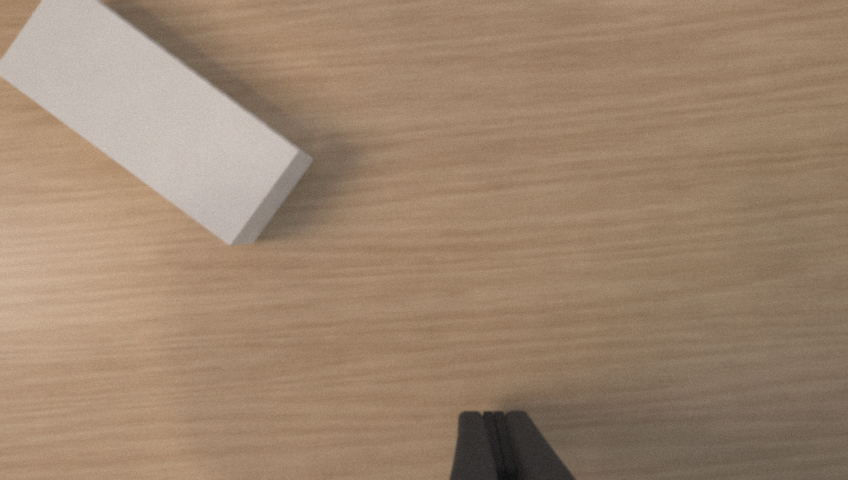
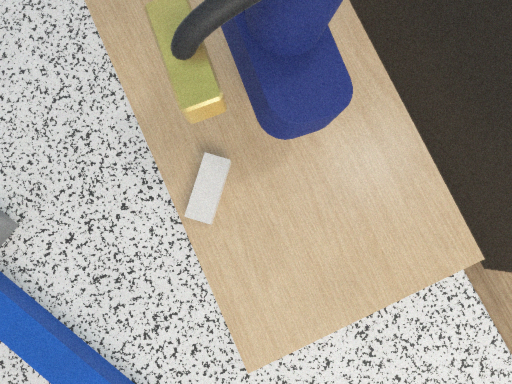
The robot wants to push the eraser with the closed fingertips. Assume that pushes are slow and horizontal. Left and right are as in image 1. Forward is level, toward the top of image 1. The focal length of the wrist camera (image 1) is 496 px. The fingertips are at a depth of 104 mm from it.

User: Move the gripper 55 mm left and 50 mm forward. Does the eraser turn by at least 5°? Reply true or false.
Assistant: false

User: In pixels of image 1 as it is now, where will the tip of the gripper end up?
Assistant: [231, 192]
